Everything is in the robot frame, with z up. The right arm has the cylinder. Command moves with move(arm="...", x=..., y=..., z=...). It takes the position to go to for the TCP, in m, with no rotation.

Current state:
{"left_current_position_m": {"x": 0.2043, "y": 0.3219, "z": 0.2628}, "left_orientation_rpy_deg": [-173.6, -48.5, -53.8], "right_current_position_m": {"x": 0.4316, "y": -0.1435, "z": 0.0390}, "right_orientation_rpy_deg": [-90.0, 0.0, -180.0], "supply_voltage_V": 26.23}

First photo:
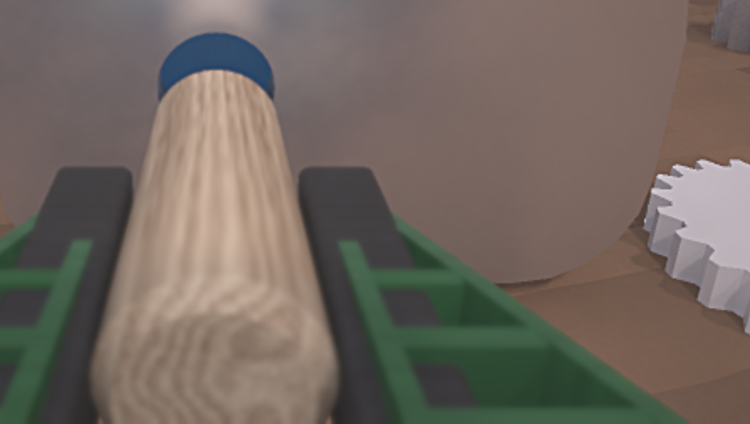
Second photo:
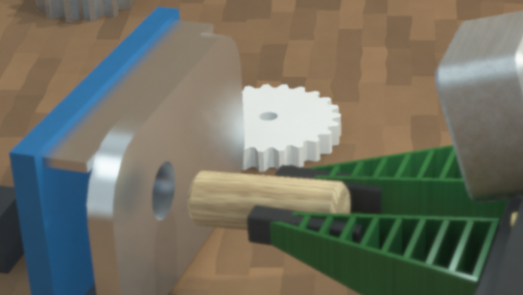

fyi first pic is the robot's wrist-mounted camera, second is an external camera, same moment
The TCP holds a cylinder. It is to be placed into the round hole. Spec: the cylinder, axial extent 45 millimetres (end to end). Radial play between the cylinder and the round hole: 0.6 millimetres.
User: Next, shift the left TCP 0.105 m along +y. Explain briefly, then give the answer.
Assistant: Now at {"x": 0.2043, "y": 0.3219, "z": 0.2628}
Move by {"x": 0.0000, "y": 0.1050, "z": 0.0000}
x: 0.2043 + 0.0000 = 0.2043
y: 0.3219 + 0.1050 = 0.4269
z: 0.2628 + 0.0000 = 0.2628
Final answer: move(arm="left", x=0.2043, y=0.4269, z=0.2628)
